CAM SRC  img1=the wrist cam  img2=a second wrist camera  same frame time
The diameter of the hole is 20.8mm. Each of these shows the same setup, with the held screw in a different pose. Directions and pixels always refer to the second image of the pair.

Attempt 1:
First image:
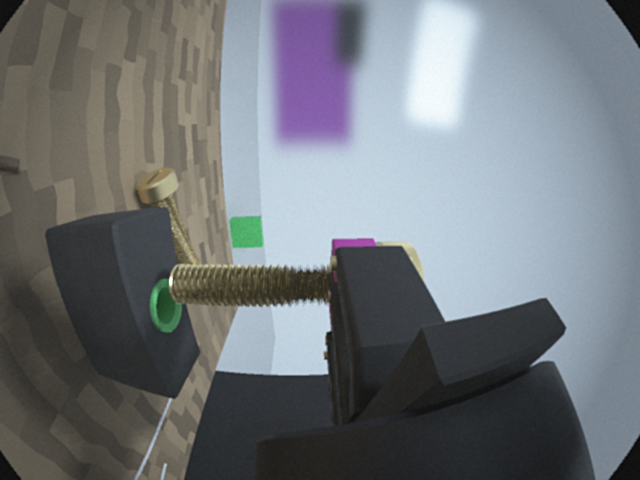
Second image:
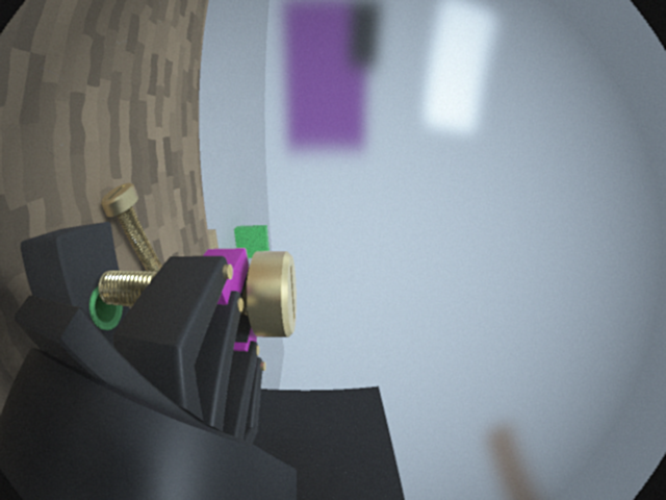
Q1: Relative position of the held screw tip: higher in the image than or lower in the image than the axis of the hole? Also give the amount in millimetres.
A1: 12 mm higher
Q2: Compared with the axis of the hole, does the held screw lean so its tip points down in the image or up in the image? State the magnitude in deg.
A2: 0°
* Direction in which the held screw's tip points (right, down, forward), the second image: [-1.00, 0.02, -0.03]

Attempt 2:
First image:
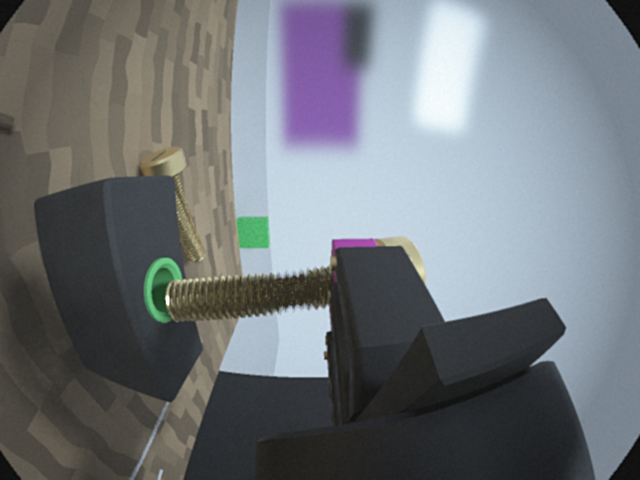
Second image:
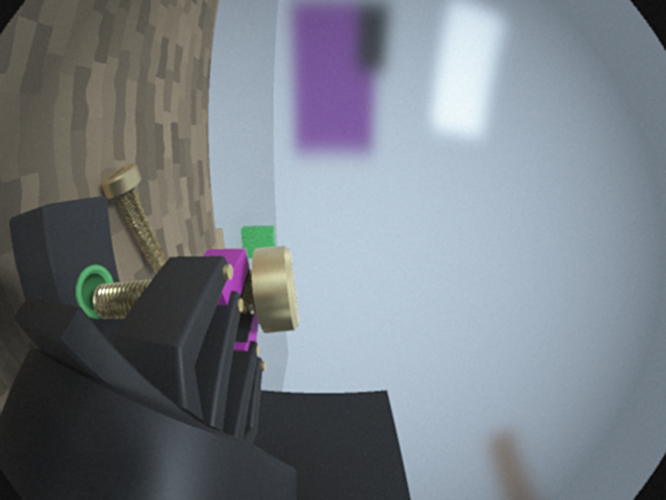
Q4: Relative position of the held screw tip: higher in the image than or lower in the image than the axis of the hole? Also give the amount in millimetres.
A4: 4 mm lower
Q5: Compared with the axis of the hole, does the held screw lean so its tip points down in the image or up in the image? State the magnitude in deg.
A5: 7° down
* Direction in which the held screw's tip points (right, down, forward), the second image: [-0.99, 0.10, -0.12]

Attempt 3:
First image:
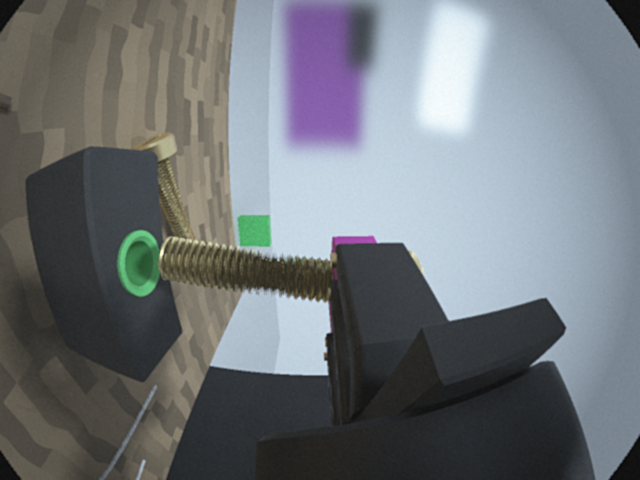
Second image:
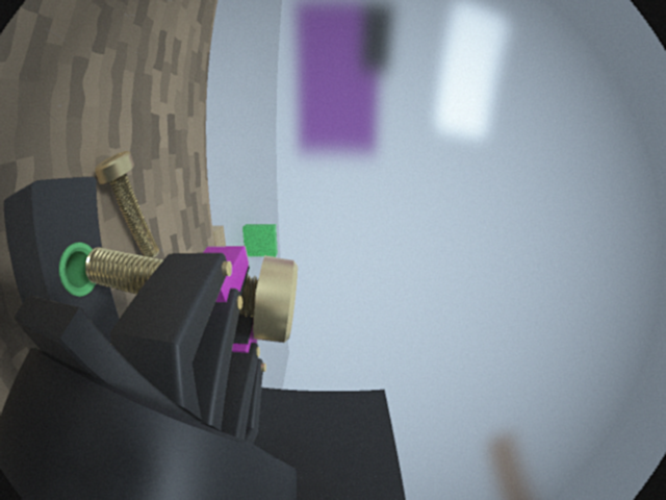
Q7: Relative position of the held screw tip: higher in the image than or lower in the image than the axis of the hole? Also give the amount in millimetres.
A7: 3 mm higher
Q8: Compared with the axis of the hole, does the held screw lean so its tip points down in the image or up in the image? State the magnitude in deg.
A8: 6° up
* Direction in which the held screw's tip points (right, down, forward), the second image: [-0.98, -0.14, -0.17]

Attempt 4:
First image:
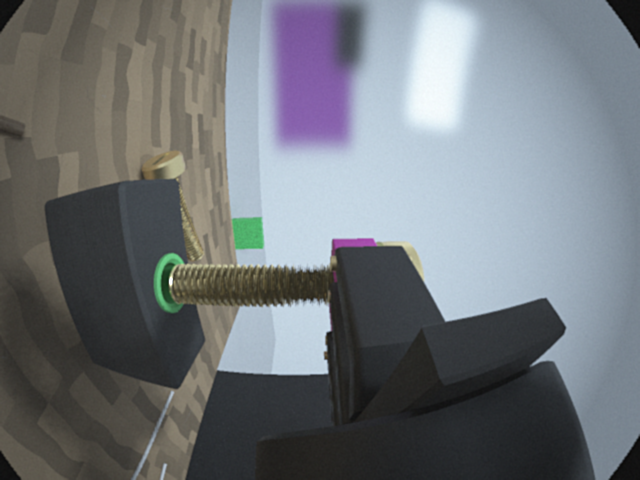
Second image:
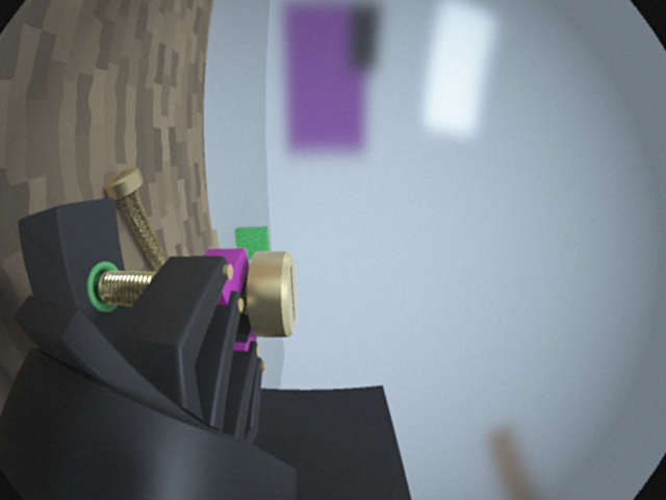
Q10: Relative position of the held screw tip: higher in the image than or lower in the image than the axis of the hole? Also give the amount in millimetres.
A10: 0 mm
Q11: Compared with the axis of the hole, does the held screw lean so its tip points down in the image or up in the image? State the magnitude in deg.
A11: 0°
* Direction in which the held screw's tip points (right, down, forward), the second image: [-1.00, 0.02, -0.03]
